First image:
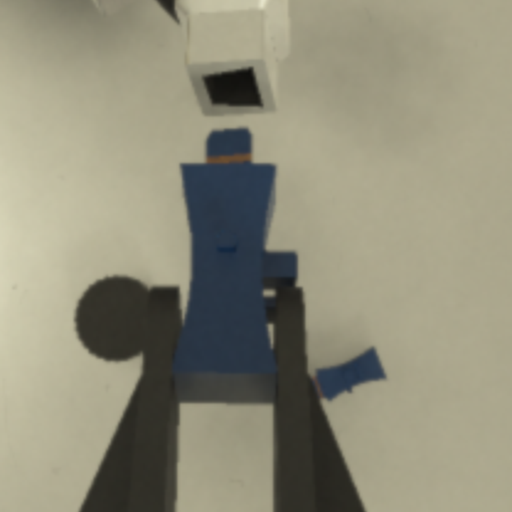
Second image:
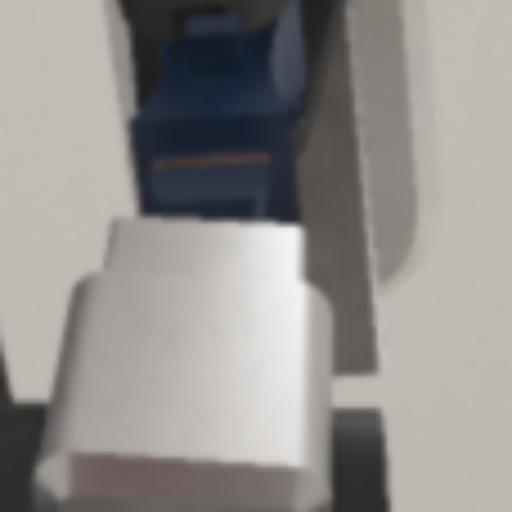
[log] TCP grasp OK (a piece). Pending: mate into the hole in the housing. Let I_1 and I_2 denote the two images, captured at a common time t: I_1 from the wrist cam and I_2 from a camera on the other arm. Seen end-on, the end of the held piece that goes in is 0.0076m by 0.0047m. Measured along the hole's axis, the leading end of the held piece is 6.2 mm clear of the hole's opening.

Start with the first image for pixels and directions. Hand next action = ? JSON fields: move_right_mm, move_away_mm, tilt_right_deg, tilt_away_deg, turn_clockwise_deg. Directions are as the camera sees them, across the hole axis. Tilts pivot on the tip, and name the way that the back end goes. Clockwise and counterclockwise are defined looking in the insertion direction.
{"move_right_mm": 0.2, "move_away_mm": 0.0, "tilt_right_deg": 0, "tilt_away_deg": 0, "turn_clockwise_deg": -8}
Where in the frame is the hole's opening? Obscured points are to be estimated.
x=232, y=89
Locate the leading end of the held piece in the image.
x=229, y=140
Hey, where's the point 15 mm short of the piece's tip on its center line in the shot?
x=227, y=278
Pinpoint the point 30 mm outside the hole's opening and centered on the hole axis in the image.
x=228, y=369
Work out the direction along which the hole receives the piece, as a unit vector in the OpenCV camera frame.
[0.02, -0.84, 0.54]
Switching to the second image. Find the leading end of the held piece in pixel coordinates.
x=211, y=225
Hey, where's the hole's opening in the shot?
x=205, y=281
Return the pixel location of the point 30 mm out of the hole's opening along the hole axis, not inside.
x=228, y=42
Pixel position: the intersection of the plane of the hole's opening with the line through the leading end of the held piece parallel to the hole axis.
x=206, y=283
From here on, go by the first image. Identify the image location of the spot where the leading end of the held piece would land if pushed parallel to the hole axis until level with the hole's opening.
x=230, y=89
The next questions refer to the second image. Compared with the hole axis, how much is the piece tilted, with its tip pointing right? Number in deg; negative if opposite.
0
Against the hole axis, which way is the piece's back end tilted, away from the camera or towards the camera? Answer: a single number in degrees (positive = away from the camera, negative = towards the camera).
0
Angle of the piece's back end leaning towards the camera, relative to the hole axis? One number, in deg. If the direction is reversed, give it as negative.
0
